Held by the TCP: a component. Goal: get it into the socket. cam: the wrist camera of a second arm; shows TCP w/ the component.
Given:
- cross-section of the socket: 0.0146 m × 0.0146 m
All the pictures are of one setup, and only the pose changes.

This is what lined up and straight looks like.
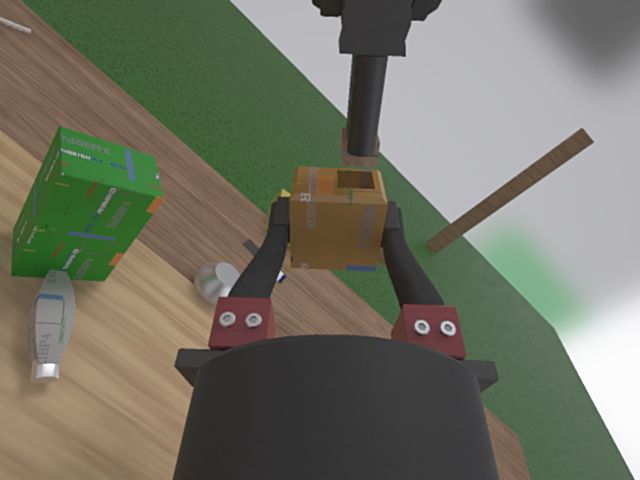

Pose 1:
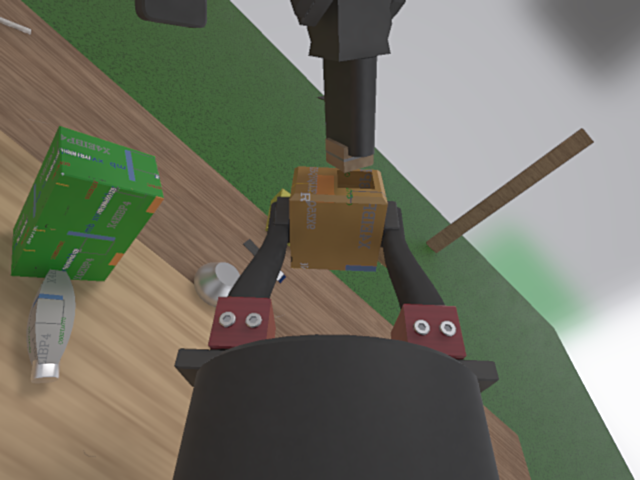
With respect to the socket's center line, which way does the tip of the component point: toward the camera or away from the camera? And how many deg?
4° toward

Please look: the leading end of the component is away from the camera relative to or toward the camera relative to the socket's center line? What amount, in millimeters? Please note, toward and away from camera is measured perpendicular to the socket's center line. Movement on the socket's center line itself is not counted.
1.1 mm away

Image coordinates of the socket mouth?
(355,179)

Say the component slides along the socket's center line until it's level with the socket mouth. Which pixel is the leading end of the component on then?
(348,177)

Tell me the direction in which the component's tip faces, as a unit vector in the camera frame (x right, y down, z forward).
[0.05, 0.84, 0.55]

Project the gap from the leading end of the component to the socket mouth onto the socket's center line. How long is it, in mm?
6.0 mm

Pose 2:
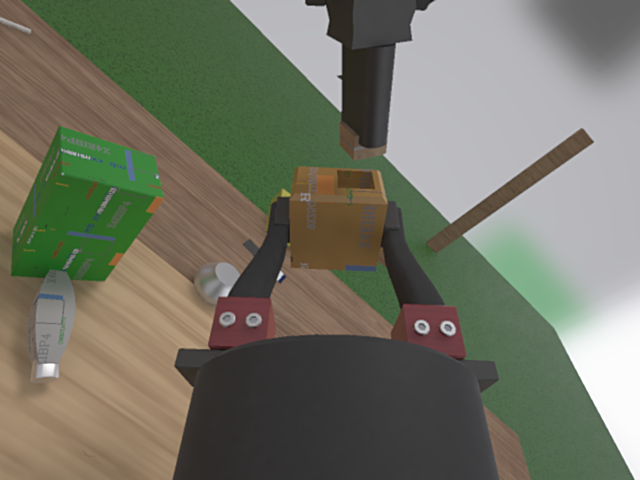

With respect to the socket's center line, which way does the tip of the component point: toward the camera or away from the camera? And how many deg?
3° away

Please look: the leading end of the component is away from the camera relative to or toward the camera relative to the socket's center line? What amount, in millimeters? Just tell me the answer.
1.4 mm away

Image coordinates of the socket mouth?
(355,179)

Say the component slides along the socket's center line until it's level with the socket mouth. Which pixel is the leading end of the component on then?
(359,178)

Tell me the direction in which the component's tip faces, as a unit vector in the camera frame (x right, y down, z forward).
[0.03, 0.75, 0.66]

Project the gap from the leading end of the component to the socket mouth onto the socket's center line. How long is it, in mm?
12.0 mm

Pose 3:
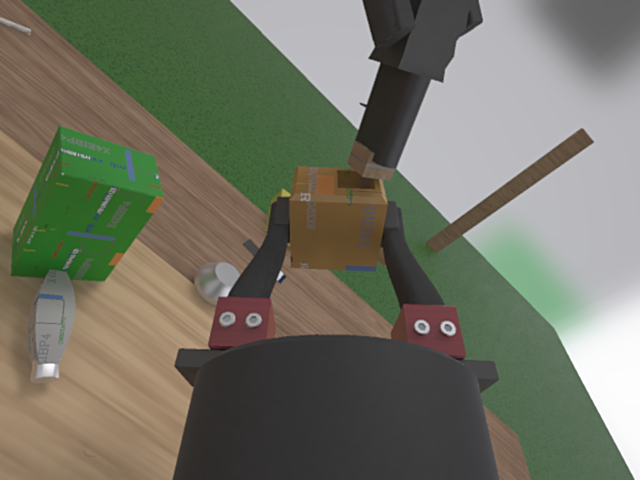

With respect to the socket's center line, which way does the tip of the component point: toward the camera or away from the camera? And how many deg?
12° toward

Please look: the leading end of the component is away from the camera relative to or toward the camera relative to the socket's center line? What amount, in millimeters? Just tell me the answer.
2.4 mm away

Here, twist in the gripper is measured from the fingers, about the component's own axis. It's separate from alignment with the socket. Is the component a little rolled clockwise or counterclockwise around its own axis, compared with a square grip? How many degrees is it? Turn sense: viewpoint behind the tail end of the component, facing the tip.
11° clockwise

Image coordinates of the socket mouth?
(355,179)

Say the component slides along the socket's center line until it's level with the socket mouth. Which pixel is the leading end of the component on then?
(367,177)

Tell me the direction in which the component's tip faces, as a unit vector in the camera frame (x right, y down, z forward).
[-0.28, 0.85, 0.45]

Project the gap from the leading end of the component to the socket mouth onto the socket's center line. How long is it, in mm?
2.4 mm
